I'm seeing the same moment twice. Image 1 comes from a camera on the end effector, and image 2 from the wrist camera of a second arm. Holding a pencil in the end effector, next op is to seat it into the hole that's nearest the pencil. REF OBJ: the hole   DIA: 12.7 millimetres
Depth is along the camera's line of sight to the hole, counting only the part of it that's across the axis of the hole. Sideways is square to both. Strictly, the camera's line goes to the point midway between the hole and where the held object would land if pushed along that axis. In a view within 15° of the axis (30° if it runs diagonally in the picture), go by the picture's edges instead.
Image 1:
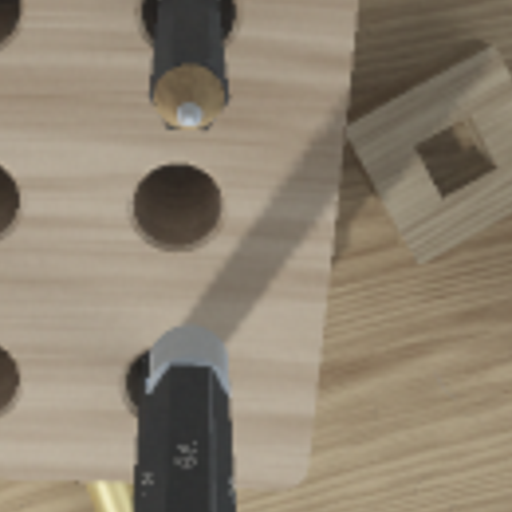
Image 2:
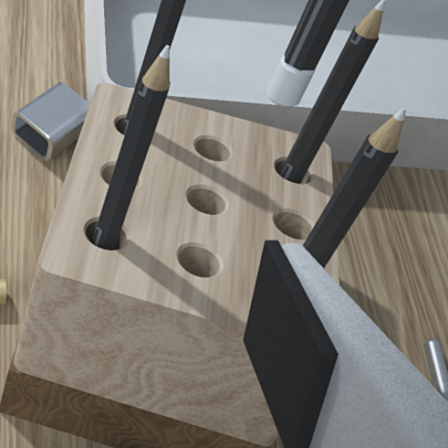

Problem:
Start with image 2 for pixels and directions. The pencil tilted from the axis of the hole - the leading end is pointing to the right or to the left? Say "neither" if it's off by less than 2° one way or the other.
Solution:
neither
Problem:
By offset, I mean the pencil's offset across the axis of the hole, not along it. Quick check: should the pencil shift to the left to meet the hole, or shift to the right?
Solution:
It should shift to the left.
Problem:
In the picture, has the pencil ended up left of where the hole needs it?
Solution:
No
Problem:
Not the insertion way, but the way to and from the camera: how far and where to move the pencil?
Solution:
1.2 mm farther from the camera
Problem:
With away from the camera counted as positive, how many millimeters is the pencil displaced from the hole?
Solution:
-1.2 mm
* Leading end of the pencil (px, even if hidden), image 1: [189, 356]
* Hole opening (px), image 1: [177, 206]
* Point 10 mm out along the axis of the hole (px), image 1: [177, 227]
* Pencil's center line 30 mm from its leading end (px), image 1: [188, 486]
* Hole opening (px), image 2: [199, 259]
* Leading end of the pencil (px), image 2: [281, 99]
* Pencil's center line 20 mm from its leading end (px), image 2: [316, 25]
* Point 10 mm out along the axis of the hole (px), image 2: [210, 236]
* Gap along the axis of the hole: 0.0592 m
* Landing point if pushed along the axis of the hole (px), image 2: [203, 264]
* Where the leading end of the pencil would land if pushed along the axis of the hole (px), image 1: [188, 198]
